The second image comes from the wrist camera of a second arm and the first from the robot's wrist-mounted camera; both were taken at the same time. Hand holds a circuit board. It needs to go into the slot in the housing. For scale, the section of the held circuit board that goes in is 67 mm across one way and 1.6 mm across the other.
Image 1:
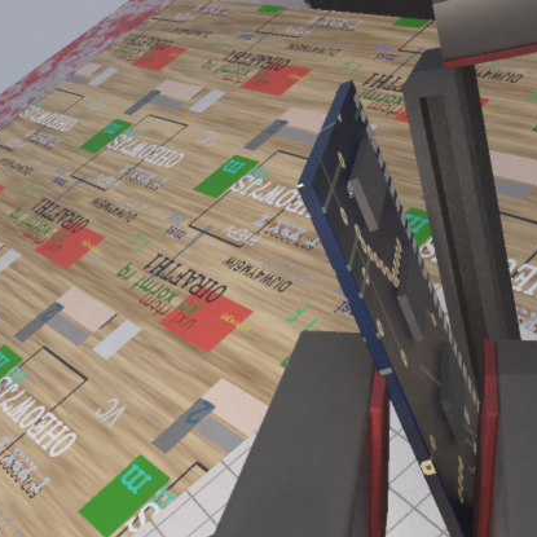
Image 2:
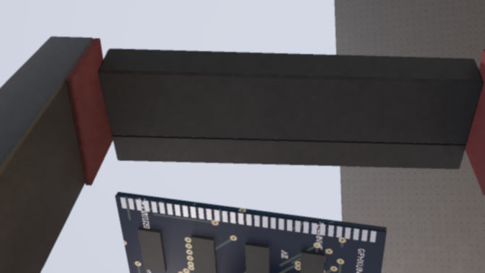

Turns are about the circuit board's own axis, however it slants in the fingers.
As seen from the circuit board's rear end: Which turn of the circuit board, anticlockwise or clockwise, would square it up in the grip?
clockwise

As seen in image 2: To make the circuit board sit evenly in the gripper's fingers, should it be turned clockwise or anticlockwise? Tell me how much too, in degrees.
anticlockwise, 22°

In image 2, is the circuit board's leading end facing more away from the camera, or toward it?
toward

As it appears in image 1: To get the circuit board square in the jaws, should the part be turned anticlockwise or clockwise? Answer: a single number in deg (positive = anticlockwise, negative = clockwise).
-22

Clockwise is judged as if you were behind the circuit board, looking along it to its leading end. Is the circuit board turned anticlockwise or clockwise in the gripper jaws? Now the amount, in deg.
anticlockwise, 22°
